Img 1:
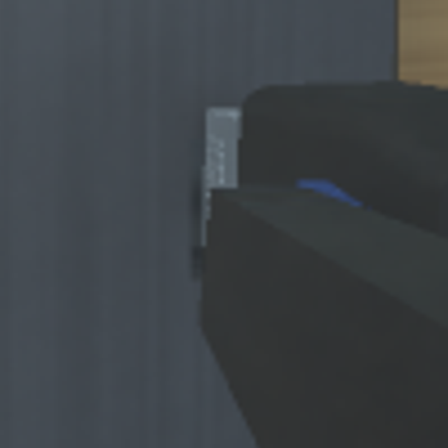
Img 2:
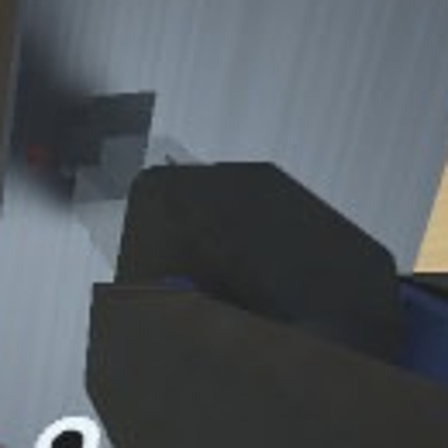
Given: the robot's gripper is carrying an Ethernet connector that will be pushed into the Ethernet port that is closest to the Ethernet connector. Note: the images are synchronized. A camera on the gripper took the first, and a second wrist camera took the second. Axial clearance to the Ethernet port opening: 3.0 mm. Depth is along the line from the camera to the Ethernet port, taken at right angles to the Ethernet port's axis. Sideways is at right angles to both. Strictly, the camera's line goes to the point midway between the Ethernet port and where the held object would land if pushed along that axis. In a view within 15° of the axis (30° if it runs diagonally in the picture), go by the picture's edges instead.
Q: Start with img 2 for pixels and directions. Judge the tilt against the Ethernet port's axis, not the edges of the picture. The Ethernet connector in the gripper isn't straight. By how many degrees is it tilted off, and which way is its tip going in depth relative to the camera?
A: 8°, tip away from the camera
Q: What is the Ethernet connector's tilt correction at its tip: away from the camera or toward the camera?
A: The tip needs 8° toward the camera.
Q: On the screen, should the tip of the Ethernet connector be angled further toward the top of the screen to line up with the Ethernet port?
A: No
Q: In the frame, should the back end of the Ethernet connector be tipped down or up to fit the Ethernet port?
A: up
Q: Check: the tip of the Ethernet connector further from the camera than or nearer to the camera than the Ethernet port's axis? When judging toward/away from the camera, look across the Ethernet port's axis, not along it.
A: further
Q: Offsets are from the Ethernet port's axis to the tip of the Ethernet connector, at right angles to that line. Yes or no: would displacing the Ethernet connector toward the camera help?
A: Yes
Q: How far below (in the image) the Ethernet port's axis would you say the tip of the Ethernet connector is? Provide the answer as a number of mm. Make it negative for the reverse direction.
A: 2.6
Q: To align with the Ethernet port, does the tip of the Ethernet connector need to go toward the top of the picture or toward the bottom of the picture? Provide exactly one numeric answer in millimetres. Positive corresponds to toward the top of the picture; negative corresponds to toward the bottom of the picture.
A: 2.6
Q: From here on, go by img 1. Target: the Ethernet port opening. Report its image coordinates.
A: (235, 210)
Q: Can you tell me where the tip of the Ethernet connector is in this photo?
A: (244, 178)
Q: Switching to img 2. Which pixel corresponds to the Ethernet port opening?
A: (115, 148)
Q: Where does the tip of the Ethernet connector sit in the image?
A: (126, 187)
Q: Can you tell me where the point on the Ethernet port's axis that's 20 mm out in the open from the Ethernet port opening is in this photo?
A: (234, 228)
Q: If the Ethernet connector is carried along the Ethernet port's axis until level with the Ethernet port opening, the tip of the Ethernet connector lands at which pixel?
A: (111, 176)
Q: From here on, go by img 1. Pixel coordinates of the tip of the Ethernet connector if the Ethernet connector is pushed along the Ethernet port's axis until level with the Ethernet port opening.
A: (235, 173)
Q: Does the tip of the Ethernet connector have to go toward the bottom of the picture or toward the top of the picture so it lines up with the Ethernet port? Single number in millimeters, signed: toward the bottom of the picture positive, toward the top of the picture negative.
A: 3.2
